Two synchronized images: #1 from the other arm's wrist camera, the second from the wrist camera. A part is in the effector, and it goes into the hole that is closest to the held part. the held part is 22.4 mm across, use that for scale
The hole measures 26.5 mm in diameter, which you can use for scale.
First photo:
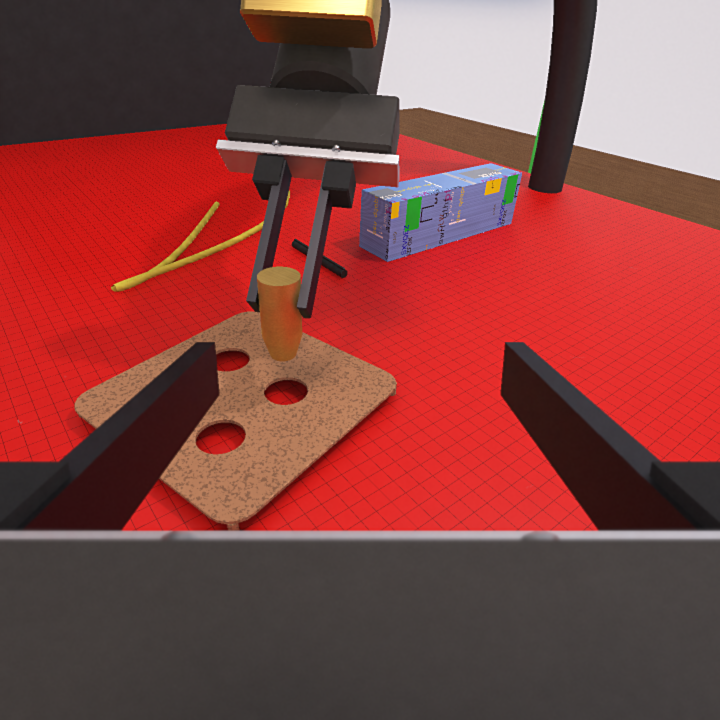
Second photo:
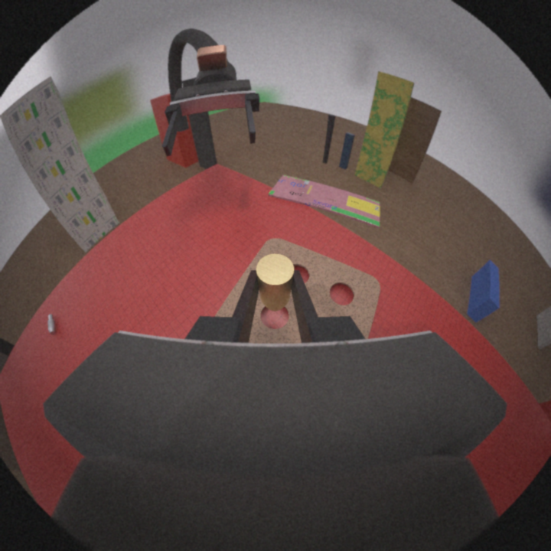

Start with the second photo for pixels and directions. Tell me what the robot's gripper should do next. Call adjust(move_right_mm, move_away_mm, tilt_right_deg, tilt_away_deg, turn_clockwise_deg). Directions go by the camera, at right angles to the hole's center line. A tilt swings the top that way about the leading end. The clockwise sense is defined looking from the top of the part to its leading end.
adjust(-0.2, -0.3, 0, 0, 0)
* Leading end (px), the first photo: [283, 353]
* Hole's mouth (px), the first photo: [286, 390]
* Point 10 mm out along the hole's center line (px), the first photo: [285, 377]
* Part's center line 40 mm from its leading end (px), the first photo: [279, 291]
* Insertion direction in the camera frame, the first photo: [-0.04, 0.81, 0.58]
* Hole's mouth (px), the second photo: [274, 315]
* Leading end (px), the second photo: [275, 302]
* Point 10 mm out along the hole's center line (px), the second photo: [274, 311]
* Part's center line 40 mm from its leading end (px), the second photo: [275, 276]
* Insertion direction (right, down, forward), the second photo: [0.00, 0.53, 0.85]
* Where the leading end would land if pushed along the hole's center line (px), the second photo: [275, 315]
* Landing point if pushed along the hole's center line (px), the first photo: [285, 390]
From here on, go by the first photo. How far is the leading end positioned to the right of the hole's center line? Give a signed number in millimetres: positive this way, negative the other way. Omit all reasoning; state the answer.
0
